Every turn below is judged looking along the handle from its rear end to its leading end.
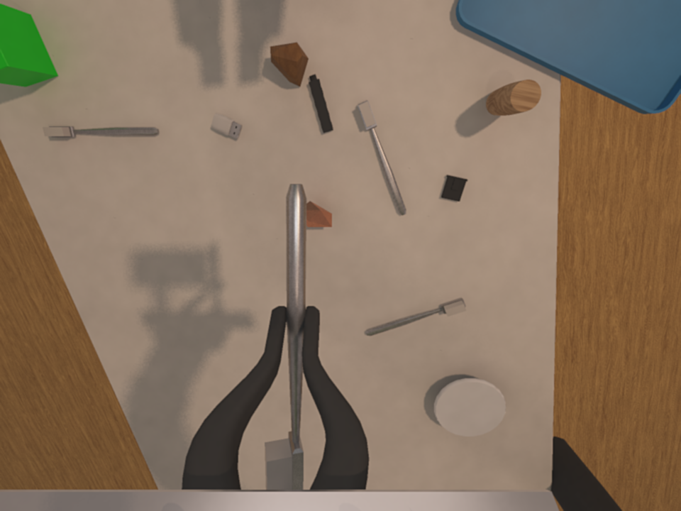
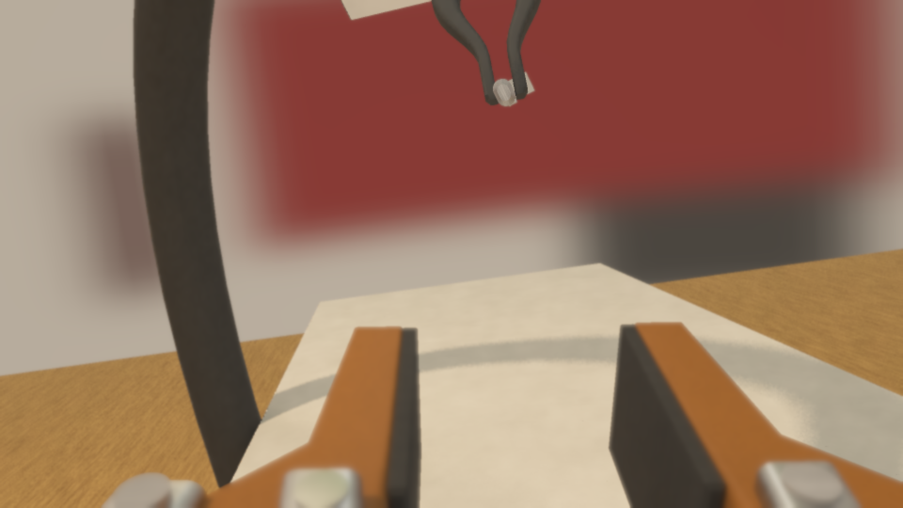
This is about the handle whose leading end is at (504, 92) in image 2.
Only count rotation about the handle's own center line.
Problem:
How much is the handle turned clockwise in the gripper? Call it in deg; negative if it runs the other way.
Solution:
16
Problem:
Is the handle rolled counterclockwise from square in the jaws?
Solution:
No
